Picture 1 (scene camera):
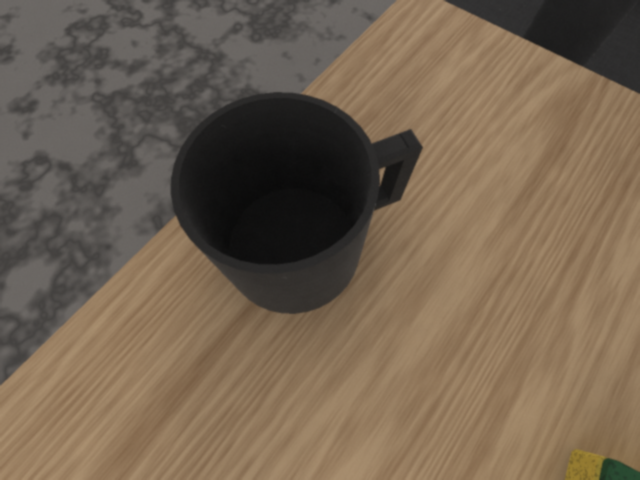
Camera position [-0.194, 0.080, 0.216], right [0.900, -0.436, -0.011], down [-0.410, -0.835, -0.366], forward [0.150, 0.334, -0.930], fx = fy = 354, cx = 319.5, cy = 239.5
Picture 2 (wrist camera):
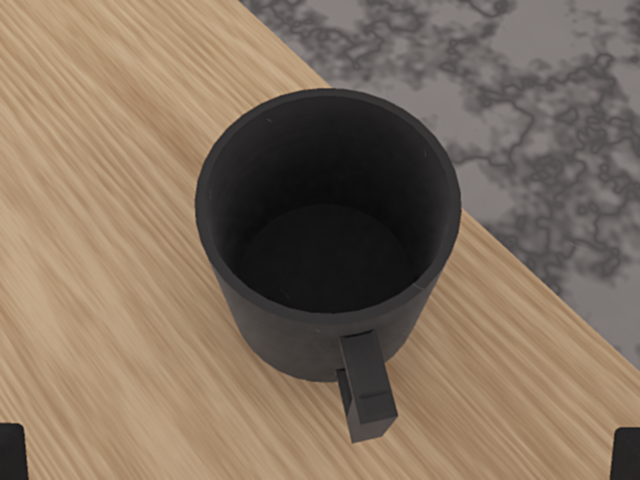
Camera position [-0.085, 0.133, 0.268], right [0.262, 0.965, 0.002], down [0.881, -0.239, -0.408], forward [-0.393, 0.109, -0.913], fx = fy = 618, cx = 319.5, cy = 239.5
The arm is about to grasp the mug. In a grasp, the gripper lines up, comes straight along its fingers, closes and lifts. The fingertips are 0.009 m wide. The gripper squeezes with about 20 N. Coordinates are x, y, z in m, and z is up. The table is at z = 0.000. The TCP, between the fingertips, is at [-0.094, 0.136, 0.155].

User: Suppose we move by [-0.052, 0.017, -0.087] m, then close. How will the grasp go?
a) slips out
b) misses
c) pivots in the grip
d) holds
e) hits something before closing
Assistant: d

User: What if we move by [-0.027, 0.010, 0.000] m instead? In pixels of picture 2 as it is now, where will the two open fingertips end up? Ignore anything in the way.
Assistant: [69, 296] and [594, 300]

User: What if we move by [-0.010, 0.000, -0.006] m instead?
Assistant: [38, 403] and [572, 407]
